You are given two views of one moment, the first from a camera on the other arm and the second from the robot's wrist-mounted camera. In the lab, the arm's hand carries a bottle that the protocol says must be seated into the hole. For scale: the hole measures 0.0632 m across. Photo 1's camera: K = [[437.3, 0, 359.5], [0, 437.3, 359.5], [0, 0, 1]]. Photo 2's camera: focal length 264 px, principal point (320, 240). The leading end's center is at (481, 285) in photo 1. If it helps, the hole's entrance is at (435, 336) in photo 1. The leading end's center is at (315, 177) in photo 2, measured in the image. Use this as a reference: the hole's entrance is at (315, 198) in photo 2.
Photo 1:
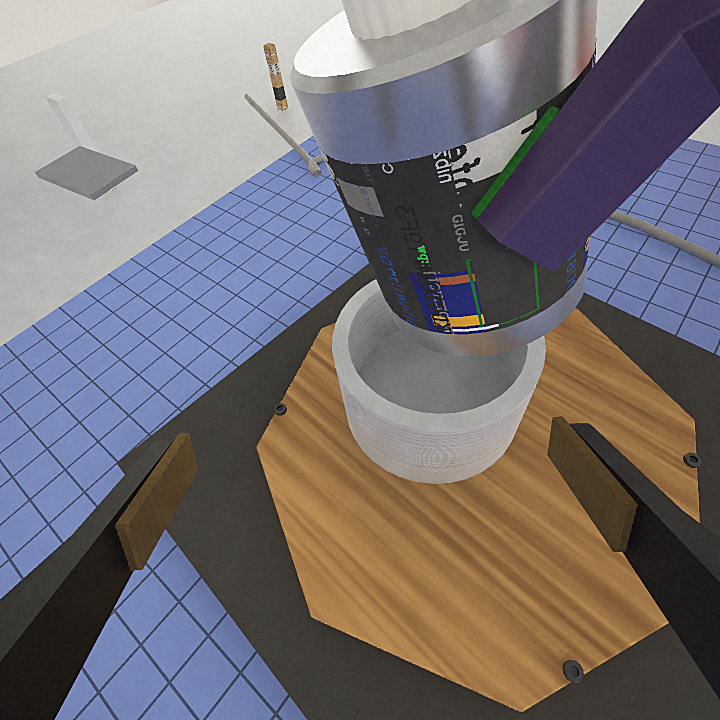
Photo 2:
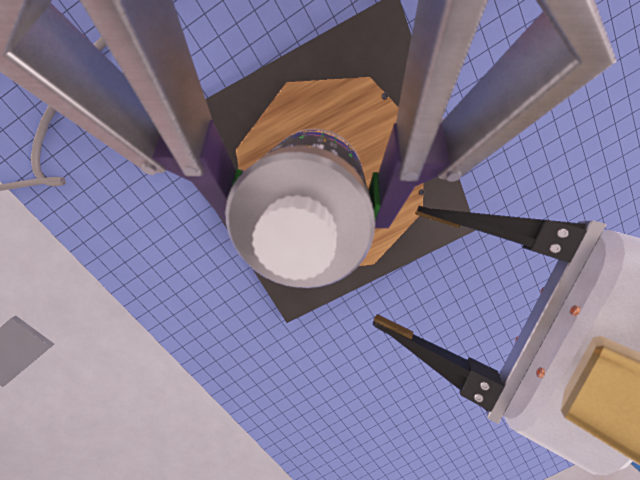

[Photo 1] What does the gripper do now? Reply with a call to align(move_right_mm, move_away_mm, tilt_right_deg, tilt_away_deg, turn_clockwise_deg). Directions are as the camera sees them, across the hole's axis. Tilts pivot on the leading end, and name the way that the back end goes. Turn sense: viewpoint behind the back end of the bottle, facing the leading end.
align(-13.2, -9.2, 16, 0, 0)
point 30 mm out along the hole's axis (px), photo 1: (440, 273)
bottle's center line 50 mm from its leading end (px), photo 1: (452, 140)
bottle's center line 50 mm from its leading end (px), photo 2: (307, 205)
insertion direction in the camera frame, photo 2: [-0.07, -0.27, 0.96]
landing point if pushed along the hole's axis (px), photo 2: (314, 176)
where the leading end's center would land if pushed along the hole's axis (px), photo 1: (475, 321)
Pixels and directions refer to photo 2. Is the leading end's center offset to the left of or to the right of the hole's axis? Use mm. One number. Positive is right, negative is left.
-0.6
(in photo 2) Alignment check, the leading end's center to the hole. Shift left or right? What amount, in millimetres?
right, 0.6 mm
